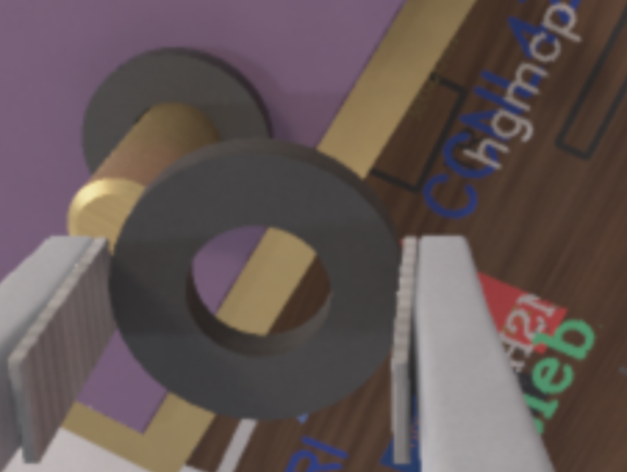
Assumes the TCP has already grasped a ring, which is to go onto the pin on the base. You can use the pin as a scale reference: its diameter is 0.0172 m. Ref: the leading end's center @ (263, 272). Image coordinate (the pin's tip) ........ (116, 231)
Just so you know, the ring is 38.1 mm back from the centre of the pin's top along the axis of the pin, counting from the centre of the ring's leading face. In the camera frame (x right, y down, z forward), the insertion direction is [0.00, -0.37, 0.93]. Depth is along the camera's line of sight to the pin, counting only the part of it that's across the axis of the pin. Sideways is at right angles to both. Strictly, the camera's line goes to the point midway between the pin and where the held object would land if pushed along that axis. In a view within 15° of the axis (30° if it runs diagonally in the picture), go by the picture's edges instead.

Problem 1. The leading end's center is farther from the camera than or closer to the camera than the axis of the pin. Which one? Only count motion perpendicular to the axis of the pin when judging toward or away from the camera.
Closer

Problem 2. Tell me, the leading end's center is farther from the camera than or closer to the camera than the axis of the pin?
Closer

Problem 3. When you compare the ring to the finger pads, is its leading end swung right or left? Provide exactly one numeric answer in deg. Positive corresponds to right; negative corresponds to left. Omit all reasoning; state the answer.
-3

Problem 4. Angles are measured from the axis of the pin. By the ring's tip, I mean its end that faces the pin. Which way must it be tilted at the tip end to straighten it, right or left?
right
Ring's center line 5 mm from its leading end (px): (259, 288)
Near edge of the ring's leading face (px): (329, 155)
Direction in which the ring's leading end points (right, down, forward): [-0.05, -0.37, 0.93]
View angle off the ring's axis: 25°
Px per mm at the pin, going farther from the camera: 5.5
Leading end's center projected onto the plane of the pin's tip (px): (298, 174)
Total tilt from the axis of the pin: 3°
